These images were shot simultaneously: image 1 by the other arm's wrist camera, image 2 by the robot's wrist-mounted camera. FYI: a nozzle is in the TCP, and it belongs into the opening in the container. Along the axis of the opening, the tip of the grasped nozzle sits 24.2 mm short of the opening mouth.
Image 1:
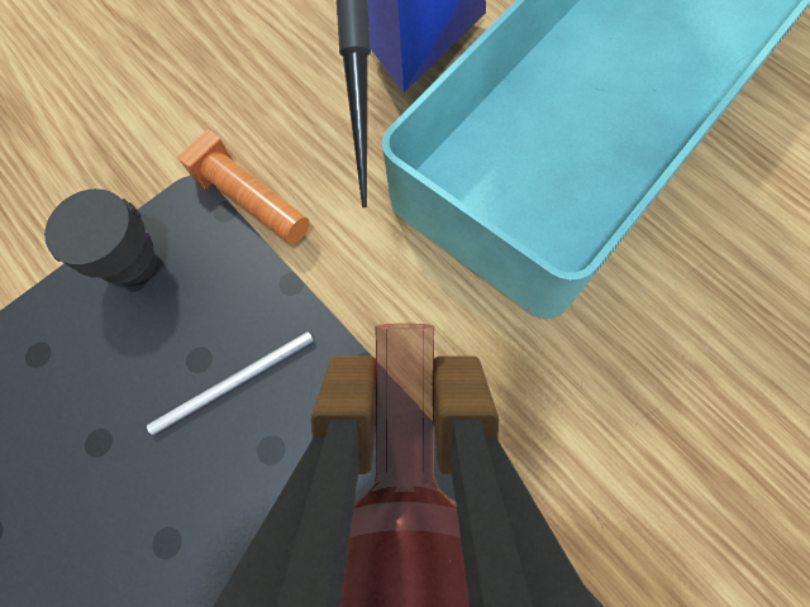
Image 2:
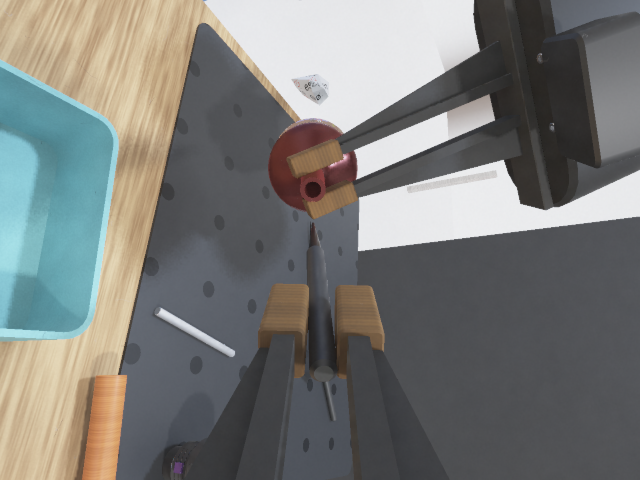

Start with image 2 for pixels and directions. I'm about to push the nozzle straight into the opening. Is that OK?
No. Swing the nozzle's rear end 3° up in the image, pivoting on its leading end. Shift the nozzle 8.8 mm up in the image. Then guide it straight in.

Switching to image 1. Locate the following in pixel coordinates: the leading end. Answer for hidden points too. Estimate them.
(364, 207)

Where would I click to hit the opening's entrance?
(404, 326)

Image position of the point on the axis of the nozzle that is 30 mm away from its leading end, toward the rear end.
(355, 57)

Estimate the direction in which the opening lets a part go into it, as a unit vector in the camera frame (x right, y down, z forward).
[0.00, 1.00, 0.06]

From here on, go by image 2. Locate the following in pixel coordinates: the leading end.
(313, 223)

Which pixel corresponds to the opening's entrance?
(312, 189)

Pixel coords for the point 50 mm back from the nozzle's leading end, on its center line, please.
(317, 278)

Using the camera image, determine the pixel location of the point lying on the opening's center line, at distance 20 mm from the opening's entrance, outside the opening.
(312, 200)

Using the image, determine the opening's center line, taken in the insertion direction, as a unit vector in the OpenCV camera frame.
[-0.01, -0.34, 0.94]

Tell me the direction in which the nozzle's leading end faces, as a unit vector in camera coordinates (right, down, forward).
[-0.04, -0.38, 0.92]

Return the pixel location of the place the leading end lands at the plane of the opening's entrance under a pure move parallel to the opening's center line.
(313, 208)

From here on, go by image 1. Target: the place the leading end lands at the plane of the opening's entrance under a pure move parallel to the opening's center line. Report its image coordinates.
(365, 324)

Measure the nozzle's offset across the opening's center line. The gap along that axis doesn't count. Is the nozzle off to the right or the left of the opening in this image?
The left
